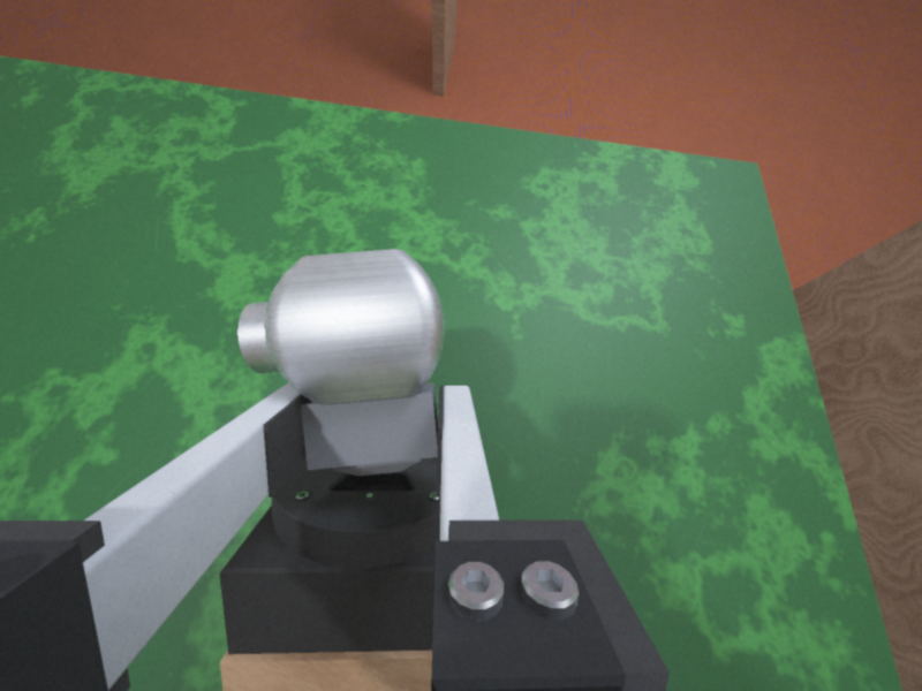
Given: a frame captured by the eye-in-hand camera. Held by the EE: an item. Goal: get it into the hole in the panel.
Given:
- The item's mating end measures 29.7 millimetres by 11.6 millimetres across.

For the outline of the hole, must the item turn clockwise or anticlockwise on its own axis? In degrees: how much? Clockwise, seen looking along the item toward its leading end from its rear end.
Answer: 0 deg
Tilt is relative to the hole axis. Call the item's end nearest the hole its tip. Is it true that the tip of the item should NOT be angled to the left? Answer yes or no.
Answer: no
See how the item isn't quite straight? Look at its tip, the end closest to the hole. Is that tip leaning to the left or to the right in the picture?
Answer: Right
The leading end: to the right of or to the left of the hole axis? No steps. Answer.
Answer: right
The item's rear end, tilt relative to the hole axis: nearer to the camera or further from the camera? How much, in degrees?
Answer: further, 9 deg
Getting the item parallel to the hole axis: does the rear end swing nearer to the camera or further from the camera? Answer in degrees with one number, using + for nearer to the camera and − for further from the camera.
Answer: 9
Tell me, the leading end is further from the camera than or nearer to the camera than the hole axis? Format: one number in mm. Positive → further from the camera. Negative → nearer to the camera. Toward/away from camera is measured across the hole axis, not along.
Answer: -16
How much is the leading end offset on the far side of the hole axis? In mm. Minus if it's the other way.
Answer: -16
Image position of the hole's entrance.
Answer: (375, 480)
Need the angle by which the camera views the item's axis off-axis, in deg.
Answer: 69 deg
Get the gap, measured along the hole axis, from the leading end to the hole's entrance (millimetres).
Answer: 13 mm
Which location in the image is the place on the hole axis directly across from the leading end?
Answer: (374, 449)
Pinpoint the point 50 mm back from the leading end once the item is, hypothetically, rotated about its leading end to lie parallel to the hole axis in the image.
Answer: (379, 328)
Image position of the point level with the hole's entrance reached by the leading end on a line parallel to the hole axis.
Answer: (381, 504)
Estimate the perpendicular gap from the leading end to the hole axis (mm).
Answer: 16 mm
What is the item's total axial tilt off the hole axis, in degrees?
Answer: 10 deg
